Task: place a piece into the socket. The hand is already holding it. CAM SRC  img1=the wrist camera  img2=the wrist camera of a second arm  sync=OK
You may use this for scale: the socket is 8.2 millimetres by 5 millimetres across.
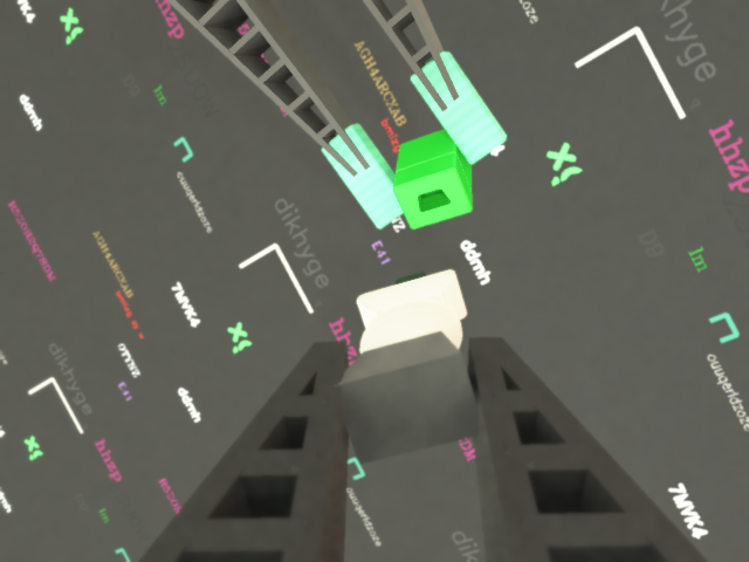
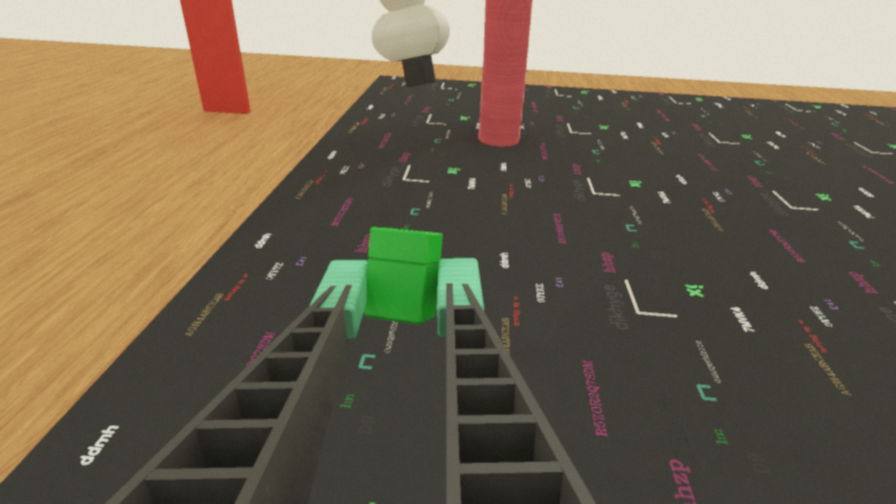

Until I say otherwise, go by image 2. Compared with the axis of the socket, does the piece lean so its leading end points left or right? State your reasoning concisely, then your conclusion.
Leading end at [419, 84]
10 mm back along its center line: [412, 44]
If it were straight, that would be at [423, 46]
The difference has a component of 10.7 px left
At about 3.91 px/mm, that's 10.7 / 3.91 = 2.7 mm
Its tail end leans asin(2.7 / 10) = 16° that way, so its leading end points right
So: right
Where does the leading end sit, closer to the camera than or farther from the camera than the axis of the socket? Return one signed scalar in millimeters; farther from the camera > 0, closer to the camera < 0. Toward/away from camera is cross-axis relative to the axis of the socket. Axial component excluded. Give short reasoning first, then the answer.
Image 2: leading end at [419, 84], socket at [407, 230]
Image 1: leading end at [412, 285], socket at [432, 200]
Let g be the gap along the axis, d the offset away from image 2's camera, and s the offset to the right in image 2
s ≈ -0.2 mm
In image 2 it looks 38.0 mm out along the axis: 1.0 g + 0.02 d = 38.0
In image 1 it looks -2.8 mm across the axis (right is positive): 0.7 d - 0.71 s = -2.8
Solving: g = 38.1 mm, d = -4.2 mm
So: -4.2
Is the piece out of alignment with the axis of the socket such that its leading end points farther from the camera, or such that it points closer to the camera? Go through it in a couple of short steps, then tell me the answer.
If it were straight, the piece would be seen about 105° from end-on
It's seen about 91° from end-on
Its tail end leans 105 - 91 = 14° closer to the camera, so its leading end points farther from the camera
So: farther
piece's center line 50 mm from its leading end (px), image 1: [408, 405]
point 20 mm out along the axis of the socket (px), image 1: [429, 246]
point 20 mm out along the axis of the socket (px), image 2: [414, 156]
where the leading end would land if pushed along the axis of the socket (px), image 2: [406, 230]
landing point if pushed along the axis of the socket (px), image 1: [421, 188]
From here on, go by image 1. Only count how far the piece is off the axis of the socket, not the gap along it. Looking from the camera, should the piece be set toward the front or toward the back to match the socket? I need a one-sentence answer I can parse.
It should be set toward the back.
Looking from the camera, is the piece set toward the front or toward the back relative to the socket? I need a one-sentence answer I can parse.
It is set toward the front.
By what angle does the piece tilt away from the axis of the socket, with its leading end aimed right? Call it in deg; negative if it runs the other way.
-2
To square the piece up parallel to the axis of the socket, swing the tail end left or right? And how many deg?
left, 2°
